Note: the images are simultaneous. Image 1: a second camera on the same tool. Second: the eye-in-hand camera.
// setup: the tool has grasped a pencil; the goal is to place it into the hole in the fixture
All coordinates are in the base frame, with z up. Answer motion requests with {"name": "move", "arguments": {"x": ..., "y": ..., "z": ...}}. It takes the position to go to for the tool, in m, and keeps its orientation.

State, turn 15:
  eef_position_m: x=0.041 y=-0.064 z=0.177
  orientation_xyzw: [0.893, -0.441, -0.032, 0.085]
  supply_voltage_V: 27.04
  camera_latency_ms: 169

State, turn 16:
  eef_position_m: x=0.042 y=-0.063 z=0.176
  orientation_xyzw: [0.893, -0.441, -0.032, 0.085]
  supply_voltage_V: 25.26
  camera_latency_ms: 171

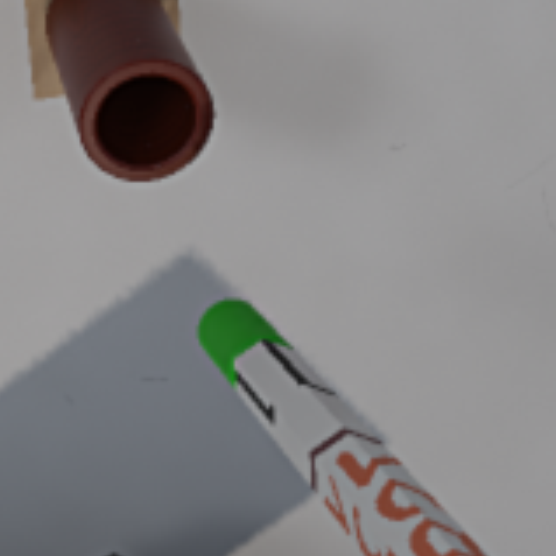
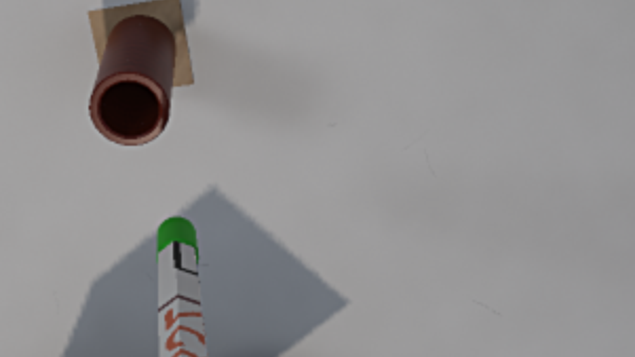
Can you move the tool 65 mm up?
{"name": "move", "arguments": {"x": 0.042, "y": -0.063, "z": 0.241}}
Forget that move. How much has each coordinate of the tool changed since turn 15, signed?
x=0.001 y=0.001 z=-0.001
